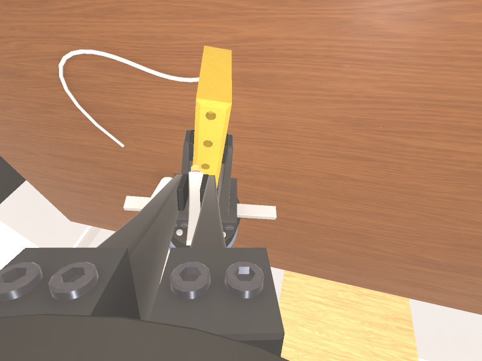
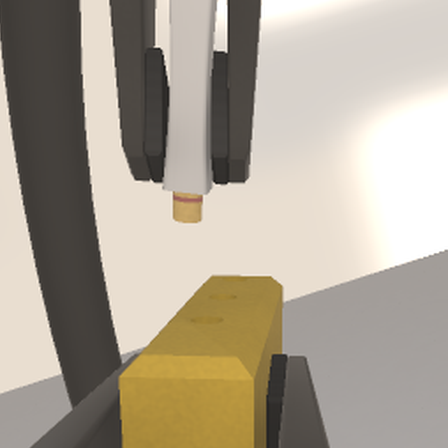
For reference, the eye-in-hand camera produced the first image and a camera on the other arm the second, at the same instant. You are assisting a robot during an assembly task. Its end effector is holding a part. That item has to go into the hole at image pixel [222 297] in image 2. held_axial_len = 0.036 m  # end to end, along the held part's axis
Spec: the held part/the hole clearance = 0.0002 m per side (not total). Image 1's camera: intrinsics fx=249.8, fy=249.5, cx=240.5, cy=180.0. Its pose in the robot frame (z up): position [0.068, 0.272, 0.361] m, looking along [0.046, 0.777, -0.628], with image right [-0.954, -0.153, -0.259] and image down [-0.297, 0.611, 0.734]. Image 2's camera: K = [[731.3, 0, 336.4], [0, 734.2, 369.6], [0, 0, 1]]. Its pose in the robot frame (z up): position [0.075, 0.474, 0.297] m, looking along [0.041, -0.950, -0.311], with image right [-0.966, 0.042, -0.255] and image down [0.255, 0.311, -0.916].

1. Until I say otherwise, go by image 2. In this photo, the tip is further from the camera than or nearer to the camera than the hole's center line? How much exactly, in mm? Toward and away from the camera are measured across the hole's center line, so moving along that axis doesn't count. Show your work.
Image 2: tip at (187, 219), hole at (222, 297)
Image 1: tip at (195, 167), hole at (207, 143)
Let g be the gap along the axis, d the offset away from image 2's camera, and s the offset to the right in image 2
s ≈ -5.2 mm
In image 2 it looks 11.5 mm out along the axis: 0.98 g + 0.19 d = 11.5
In image 1 it looks 11.3 mm out along the axis: 0.68 g - 0.73 d - 0.1 s = 11.3
Solving: g = 12.4 mm, d = -3.2 mm
Final answer: Nearer, 3.2 mm
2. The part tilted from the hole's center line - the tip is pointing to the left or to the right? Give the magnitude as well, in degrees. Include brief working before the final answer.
Tip at (187, 219)
20 mm back along its center line: (191, 76)
If it were straight, that would be at (183, 76)
The difference has a component of 8.7 px to the right
At about 7.27 px/mm, that's 8.7 / 7.27 = 1.2 mm
Its rear end leans asin(1.2 / 20) = 3° that way, so its tip points to the left
Final answer: Left, 3 degrees
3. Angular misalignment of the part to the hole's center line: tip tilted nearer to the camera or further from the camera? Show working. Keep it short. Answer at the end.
If it were straight, the part would be seen about 85° from end-on
It's seen about 76° from end-on
Its rear end leans 85 - 76 = 9° nearer to the camera, so its tip points further from the camera
Final answer: Further
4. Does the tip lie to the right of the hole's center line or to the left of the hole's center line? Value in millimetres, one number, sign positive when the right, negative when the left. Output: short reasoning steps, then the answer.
Tip at (187, 219), hole at (222, 297)
Gap along the axis ≈ 12.4 mm
Pushed straight in, it lands at (189, 301)
Its miss has a component of 33.3 px to the left
Scale that way ≈ 6.44 px/mm
Offset = 33.3 / 6.44 = 5.2 mm
Final answer: -5.2
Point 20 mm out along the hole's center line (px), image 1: (205, 175)
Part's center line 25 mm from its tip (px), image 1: (195, 217)
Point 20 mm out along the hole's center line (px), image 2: (220, 167)
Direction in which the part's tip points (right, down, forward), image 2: [-0.11, 0.90, 0.41]
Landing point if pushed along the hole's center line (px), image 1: (197, 148)
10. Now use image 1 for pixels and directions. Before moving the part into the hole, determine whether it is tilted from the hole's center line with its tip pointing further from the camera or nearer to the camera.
Nearer
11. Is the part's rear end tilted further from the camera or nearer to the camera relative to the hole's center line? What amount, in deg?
Further, 8 degrees
